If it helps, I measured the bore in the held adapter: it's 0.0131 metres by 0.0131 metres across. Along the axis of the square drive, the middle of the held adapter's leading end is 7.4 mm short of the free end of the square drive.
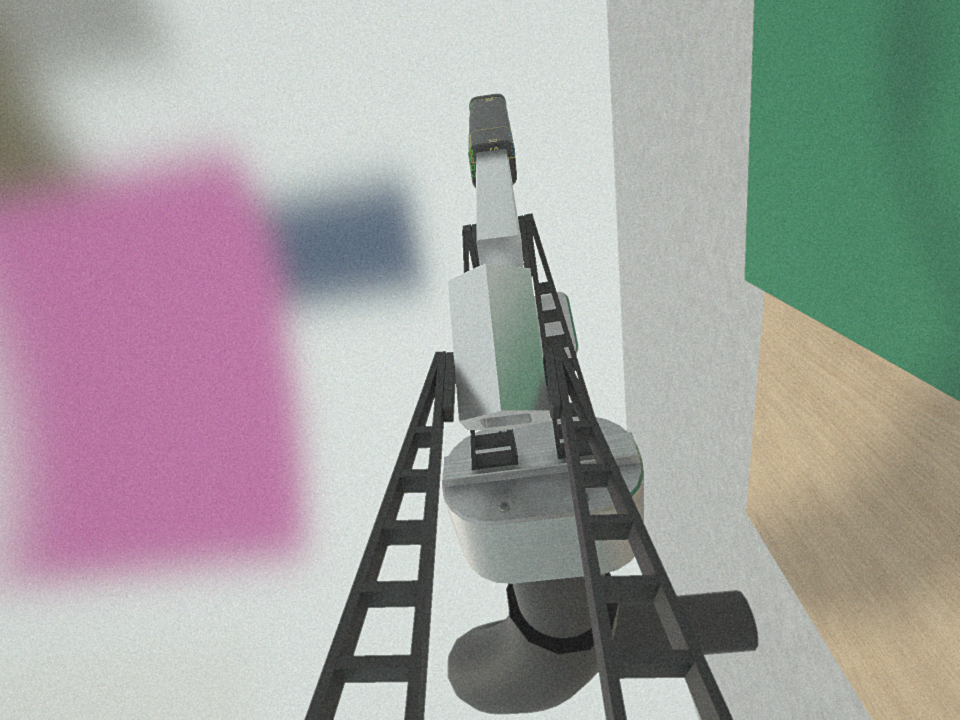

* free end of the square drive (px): (500, 257)
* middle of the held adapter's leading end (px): (491, 284)
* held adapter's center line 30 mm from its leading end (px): (502, 385)
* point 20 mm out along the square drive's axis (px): (503, 294)
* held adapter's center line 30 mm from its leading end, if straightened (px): (494, 349)
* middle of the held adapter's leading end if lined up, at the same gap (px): (501, 270)
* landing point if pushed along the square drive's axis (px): (490, 271)
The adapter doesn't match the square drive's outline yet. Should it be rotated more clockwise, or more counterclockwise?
It should be rotated more clockwise.
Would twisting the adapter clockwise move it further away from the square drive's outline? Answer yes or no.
No
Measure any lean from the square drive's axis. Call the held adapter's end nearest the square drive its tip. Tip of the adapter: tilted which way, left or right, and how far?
2° to the left
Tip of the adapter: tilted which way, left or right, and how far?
2° to the left
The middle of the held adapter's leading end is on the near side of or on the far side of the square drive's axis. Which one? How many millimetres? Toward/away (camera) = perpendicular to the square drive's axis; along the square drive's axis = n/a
far side, 4 mm
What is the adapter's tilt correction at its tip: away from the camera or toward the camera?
The tip needs 33° away from the camera.
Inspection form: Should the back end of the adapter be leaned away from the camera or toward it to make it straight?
The back end should be leaned 33° toward the camera.
